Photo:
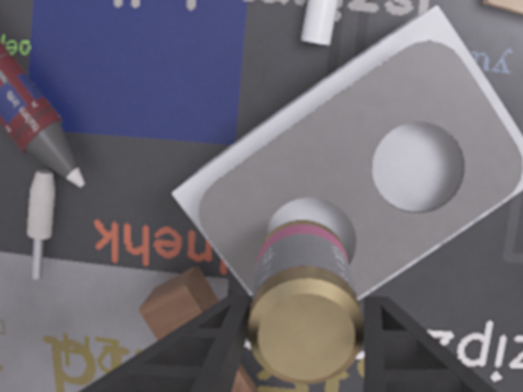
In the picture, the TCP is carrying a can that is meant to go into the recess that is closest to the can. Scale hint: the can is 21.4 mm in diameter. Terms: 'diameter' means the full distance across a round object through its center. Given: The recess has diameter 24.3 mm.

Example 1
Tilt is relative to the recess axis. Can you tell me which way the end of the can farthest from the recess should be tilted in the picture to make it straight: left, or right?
Left
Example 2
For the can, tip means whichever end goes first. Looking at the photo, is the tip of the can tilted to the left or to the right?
To the left.
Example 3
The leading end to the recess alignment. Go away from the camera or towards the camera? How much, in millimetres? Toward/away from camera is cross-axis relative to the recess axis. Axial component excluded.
Towards, 1 mm
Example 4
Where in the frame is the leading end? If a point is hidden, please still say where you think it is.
(302, 259)
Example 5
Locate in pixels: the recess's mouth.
(310, 242)
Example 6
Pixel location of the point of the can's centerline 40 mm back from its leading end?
(305, 326)
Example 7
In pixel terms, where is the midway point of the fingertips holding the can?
(307, 306)
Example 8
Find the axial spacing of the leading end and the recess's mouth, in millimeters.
14 mm
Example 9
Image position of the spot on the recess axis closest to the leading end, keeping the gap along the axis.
(308, 258)
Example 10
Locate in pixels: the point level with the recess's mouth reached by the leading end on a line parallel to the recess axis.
(304, 243)
